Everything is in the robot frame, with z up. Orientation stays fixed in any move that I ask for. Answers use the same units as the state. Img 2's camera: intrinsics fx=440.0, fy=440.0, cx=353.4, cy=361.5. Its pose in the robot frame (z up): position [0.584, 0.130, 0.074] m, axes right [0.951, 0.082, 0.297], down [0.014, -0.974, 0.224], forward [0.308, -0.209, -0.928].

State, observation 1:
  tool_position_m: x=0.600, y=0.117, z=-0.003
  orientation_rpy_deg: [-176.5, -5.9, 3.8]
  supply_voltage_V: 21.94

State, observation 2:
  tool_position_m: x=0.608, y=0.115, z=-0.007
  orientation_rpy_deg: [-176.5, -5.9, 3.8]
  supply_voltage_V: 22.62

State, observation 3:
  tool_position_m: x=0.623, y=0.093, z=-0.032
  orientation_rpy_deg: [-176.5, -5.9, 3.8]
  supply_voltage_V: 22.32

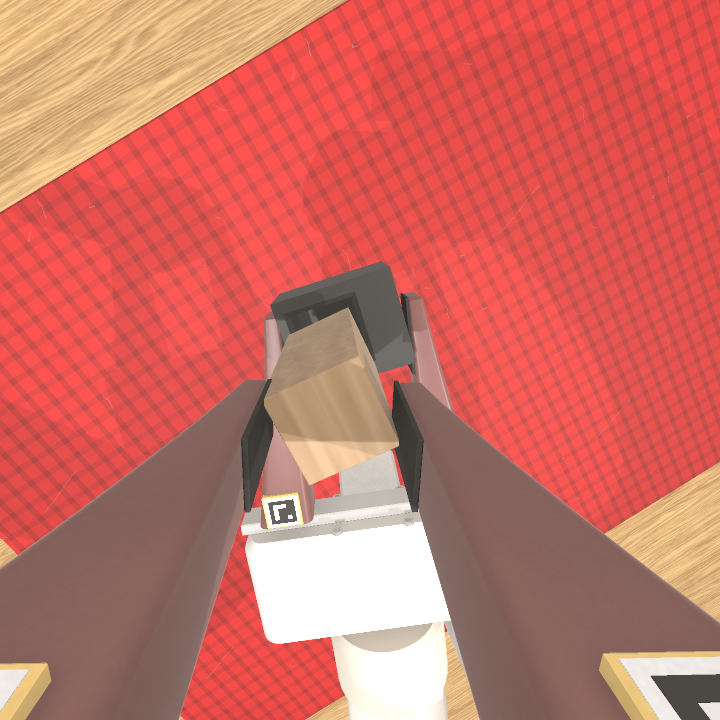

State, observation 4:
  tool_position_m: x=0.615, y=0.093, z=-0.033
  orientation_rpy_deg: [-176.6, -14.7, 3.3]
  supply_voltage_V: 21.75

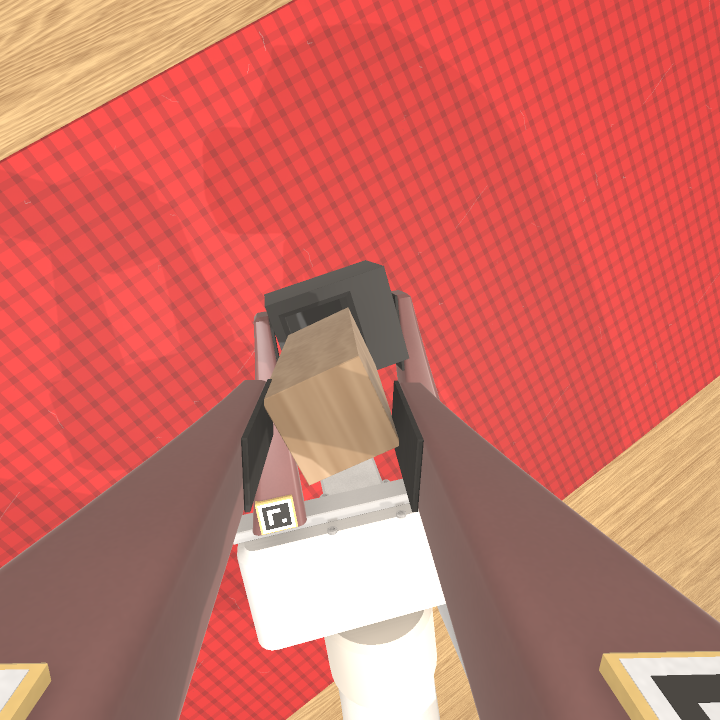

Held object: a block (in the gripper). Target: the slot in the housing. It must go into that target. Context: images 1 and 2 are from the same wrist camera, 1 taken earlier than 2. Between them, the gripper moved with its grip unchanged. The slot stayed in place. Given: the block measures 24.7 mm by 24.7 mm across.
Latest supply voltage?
21.75 V
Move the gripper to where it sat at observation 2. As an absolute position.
x=0.608, y=0.115, z=-0.007
